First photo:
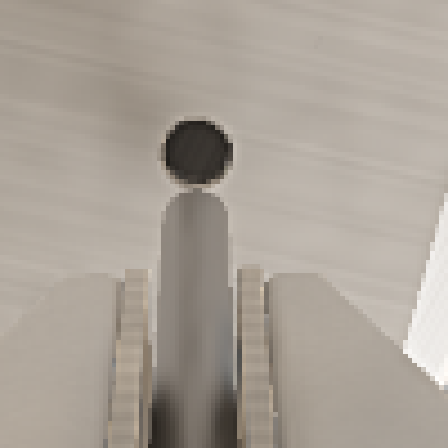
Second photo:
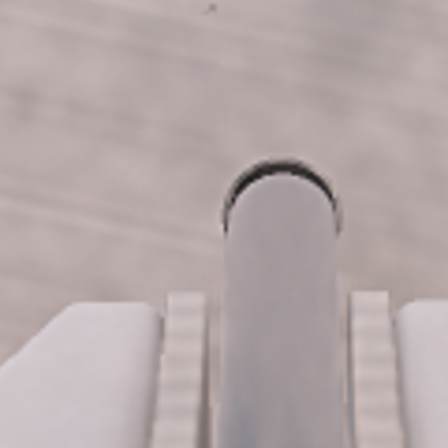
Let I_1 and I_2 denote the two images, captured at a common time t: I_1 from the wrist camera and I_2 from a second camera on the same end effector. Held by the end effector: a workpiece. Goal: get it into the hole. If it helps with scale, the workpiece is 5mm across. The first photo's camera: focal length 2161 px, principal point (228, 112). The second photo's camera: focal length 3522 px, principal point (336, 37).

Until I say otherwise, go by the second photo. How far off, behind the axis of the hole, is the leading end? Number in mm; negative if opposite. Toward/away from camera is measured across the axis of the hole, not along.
-2.5

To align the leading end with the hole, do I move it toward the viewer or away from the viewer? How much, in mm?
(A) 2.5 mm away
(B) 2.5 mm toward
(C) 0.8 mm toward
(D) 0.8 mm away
A
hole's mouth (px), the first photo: (196, 153)
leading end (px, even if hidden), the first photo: (195, 218)
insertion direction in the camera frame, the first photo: [-0.01, -0.23, 0.97]
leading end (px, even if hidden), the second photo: (282, 222)
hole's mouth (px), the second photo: (282, 215)
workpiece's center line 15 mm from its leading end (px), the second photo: (281, 323)
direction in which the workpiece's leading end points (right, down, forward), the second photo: [-0.01, -0.23, 0.97]
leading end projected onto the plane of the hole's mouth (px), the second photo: (283, 166)
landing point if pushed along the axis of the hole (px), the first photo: (196, 184)
